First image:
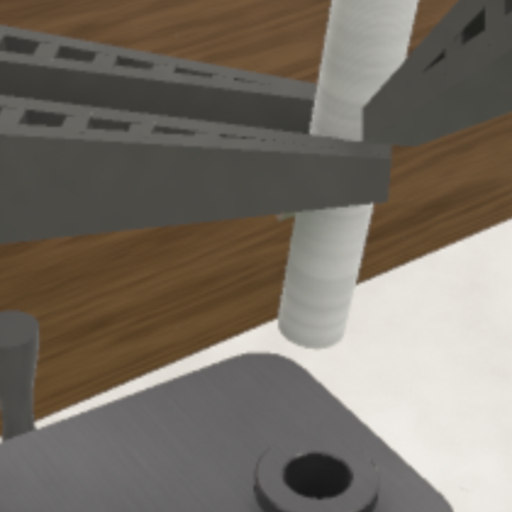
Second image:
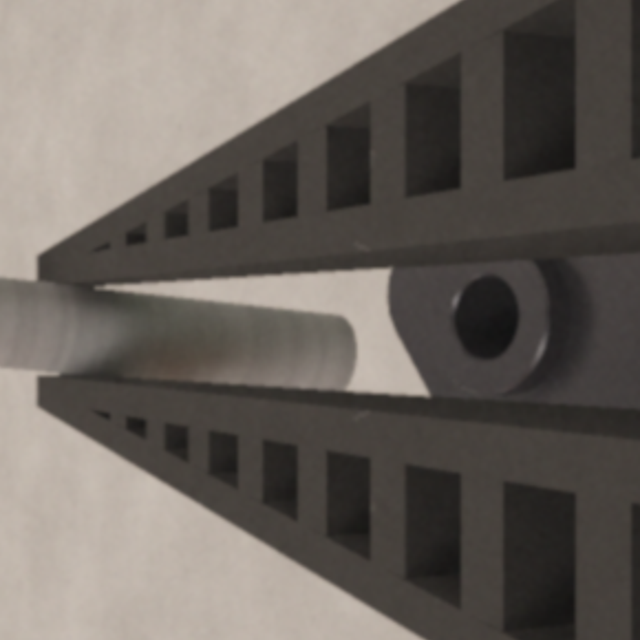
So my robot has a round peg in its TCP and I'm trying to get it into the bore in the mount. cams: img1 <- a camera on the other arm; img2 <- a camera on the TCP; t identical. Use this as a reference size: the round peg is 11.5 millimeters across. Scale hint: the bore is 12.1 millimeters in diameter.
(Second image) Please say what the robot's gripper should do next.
Swing the round peg's back end 4° down in the image and 5° toward the camera, pivoting on its tip. Shift the round peg 6 mm up in the image and 3 mm away from the camera. Then slide it straight in.
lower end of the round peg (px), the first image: (311, 326)
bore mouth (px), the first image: (317, 474)
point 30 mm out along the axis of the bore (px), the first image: (330, 339)
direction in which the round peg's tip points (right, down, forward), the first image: [-0.09, 0.70, 0.71]
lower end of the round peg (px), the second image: (332, 356)
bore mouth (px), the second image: (483, 317)
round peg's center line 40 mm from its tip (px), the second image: (48, 327)
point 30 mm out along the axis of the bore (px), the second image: (303, 310)
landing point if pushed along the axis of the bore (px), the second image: (500, 360)
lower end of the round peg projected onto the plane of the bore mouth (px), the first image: (301, 450)
